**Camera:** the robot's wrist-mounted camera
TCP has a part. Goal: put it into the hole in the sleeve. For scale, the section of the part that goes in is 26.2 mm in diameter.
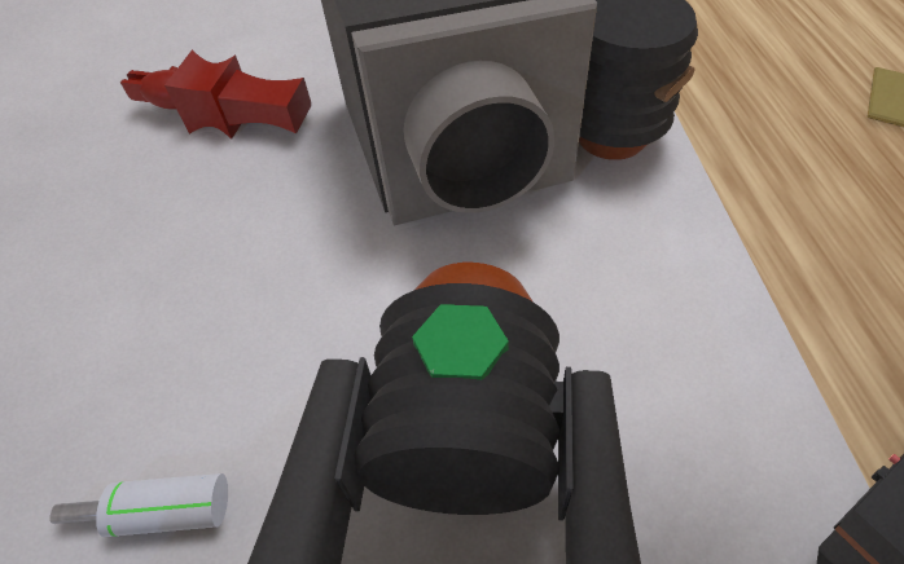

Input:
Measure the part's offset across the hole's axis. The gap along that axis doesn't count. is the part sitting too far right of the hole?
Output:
no

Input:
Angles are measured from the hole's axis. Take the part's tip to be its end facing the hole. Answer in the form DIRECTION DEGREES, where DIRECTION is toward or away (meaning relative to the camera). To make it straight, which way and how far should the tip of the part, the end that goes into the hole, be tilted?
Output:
toward 7

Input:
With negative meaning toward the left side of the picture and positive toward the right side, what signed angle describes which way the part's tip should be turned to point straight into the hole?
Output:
-22°

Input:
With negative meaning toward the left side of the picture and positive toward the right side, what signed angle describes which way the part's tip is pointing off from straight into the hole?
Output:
+22°
